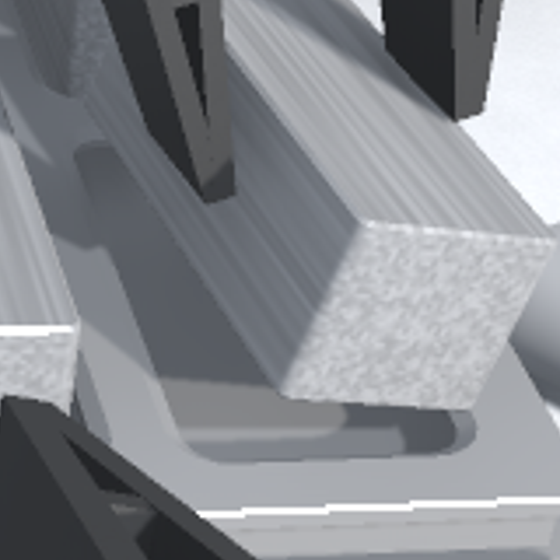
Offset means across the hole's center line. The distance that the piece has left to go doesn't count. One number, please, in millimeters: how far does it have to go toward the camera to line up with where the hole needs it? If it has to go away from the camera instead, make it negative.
-2 mm
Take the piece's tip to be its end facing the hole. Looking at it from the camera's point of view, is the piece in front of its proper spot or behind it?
front
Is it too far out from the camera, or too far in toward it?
Too far in toward the camera, 2 mm.
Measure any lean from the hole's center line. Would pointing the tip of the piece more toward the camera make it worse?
Yes
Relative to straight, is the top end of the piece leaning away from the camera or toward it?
It leans 5.6 degrees away from the camera.
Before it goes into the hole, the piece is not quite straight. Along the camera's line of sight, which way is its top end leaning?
Away from the camera
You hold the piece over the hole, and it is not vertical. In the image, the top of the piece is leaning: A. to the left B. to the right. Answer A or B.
B
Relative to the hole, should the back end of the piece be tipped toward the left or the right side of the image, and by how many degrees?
Toward the left side, 13.2 degrees
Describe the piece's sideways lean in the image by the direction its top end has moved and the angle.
Right, 13.2°
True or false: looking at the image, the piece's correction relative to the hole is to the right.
False
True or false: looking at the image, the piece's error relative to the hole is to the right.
True
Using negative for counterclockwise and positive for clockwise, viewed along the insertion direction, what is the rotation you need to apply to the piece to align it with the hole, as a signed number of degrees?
+9.6°
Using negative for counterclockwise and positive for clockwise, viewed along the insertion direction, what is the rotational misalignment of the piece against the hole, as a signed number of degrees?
-9.6°
